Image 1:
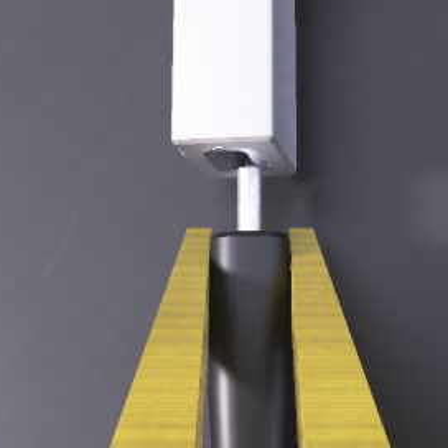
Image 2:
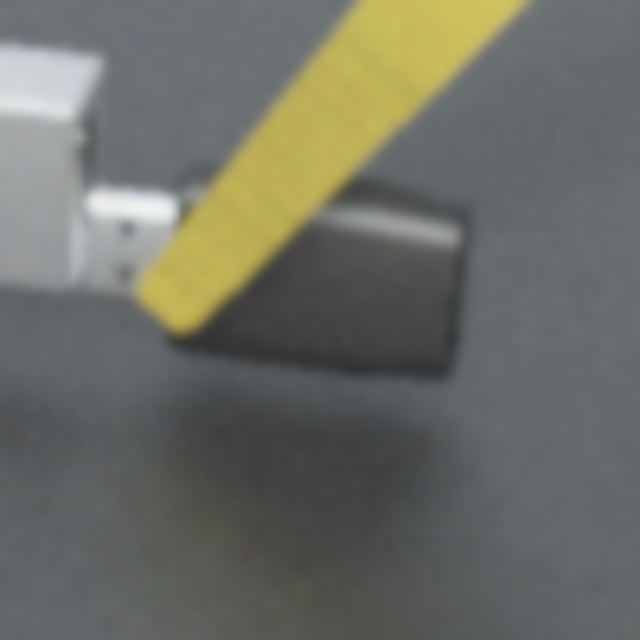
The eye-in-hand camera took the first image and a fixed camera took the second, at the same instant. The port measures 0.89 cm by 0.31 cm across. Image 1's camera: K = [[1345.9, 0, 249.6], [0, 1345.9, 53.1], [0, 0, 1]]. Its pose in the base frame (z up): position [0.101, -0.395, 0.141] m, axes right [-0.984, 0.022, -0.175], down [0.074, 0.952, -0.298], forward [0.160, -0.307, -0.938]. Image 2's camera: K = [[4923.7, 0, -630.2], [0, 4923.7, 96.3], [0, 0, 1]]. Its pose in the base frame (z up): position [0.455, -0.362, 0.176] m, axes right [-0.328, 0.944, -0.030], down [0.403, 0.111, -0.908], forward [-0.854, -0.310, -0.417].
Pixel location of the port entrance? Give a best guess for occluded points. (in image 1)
[236, 160]

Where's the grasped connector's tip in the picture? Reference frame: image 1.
[250, 174]

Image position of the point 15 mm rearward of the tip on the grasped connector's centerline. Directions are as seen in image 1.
[250, 324]

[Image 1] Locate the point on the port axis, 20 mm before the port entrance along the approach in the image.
[236, 370]

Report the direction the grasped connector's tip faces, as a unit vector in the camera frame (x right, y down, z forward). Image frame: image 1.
[0.00, -0.95, 0.30]

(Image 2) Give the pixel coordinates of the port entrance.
[86, 176]

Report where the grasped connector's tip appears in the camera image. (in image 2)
[87, 241]

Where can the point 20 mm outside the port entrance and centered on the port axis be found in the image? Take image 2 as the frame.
[353, 210]

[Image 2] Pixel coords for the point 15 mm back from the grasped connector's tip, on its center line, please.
[285, 267]

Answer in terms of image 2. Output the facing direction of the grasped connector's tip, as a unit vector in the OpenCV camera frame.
[-0.94, -0.12, 0.33]

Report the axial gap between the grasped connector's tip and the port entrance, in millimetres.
0.1

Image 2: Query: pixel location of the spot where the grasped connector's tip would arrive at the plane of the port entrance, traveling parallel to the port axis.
[85, 241]

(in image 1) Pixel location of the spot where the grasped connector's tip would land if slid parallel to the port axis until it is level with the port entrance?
[250, 172]

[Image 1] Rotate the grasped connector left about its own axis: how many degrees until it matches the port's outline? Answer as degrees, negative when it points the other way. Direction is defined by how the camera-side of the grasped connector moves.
10.1

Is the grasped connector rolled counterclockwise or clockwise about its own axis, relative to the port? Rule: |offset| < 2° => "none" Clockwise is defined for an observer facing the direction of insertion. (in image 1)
clockwise

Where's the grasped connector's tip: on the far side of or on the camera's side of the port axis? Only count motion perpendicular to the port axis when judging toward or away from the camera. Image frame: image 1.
far side

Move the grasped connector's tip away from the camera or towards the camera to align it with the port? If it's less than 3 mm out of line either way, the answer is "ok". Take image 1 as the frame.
towards

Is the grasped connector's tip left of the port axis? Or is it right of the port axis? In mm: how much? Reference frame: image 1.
1.3 mm right
